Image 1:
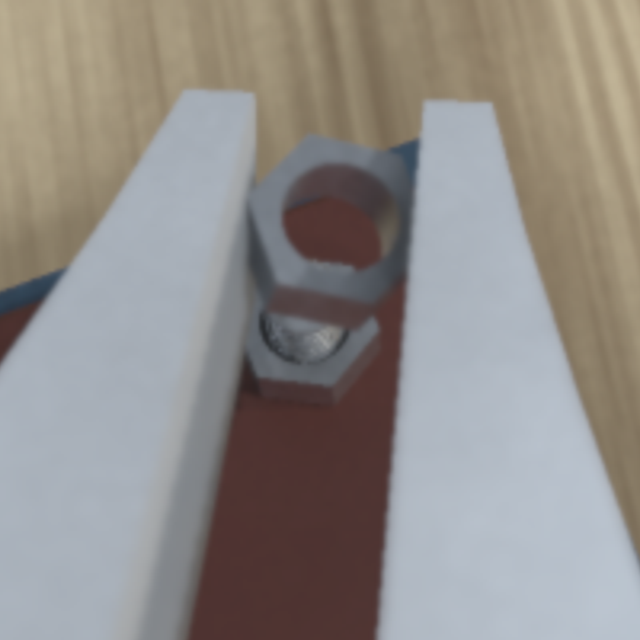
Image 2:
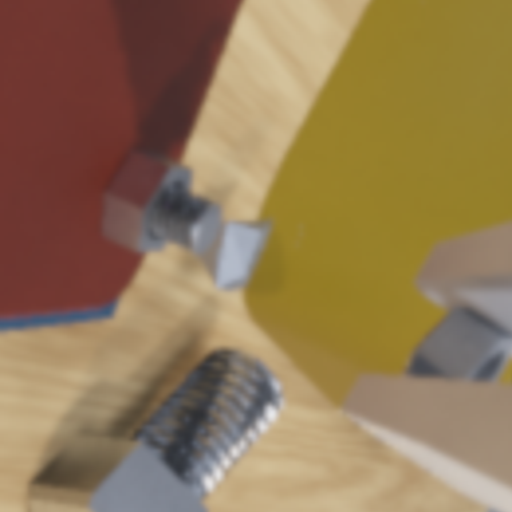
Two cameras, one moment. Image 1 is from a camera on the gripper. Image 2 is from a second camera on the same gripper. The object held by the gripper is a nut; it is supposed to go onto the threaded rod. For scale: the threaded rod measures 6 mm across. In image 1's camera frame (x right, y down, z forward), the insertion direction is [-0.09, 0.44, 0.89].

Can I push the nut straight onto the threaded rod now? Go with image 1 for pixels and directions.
Not yet. Tilt the nut's rear end 12 deg to the left, pivoting on its leading end. Shift the nut 1.9 mm to the left and 7.8 mm away from the viewer. Then push it straight on.
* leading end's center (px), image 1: [325, 249]
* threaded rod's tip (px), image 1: [302, 295]
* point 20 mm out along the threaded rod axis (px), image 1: [287, 186]
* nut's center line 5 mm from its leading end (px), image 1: [340, 217]
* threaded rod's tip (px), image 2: [208, 229]
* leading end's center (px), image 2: [433, 347]
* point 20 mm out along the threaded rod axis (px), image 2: [382, 309]
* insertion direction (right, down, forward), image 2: [-0.78, -0.42, 0.46]
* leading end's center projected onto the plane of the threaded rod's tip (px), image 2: [176, 228]
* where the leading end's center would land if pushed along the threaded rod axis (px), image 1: [340, 394]
